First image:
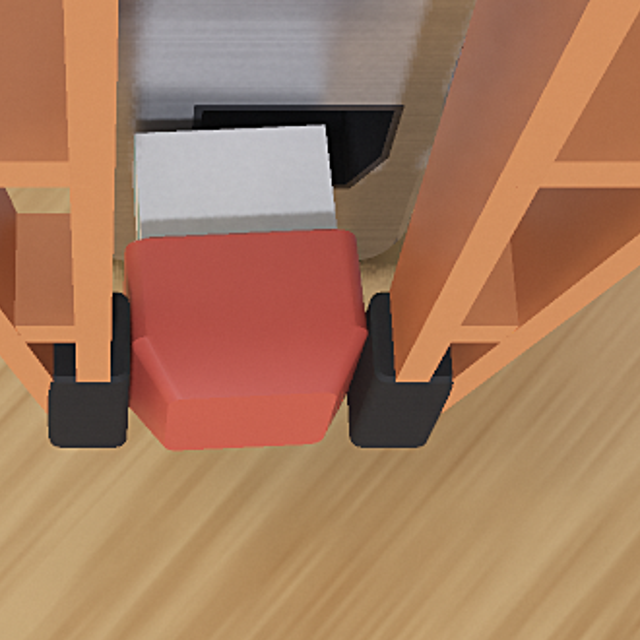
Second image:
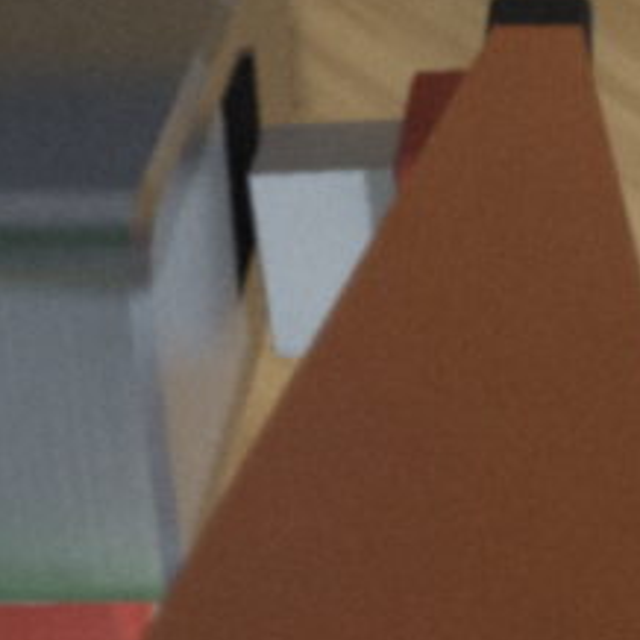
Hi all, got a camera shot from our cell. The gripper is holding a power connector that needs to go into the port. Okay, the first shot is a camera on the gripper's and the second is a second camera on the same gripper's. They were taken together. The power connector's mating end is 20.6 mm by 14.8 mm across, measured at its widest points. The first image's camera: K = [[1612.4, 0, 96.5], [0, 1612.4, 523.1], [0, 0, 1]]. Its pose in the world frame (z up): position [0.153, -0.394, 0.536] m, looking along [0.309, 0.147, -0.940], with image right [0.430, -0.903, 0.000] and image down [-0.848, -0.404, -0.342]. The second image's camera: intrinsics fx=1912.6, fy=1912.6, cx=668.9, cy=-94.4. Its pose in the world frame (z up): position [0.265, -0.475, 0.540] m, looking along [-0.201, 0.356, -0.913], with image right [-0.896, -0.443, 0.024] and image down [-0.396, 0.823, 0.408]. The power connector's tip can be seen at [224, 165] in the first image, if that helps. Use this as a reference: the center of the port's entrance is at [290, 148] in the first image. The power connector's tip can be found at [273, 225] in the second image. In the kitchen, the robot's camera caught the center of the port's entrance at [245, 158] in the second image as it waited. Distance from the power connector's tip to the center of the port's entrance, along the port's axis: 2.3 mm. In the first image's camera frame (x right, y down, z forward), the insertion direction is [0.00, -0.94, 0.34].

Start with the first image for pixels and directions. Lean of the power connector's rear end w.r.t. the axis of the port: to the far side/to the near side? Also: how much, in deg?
far side, 1°

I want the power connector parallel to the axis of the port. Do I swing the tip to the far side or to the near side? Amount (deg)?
far side, 1°

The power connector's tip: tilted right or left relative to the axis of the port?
left

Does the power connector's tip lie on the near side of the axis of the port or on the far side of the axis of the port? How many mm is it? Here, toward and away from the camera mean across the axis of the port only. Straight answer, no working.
near side, 1.0 mm

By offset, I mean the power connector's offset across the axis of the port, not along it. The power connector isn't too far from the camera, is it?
No, it isn't.

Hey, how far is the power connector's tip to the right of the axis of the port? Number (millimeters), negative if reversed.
-7.5

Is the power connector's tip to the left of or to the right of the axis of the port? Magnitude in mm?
left, 7.5 mm
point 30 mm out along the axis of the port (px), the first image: [302, 390]
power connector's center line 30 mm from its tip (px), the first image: [246, 409]
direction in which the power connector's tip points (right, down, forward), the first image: [-0.05, -0.94, 0.34]
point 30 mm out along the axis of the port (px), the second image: [554, 158]
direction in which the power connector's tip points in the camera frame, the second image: [-1.00, 0.05, -0.01]
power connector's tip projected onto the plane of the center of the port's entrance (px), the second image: [250, 225]
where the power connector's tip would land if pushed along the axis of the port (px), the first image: [223, 147]

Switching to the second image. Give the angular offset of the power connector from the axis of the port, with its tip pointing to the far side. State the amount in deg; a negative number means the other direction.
1

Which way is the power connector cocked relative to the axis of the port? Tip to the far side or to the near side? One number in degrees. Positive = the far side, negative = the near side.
1

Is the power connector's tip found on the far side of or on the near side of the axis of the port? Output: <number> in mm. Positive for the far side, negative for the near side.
3.9
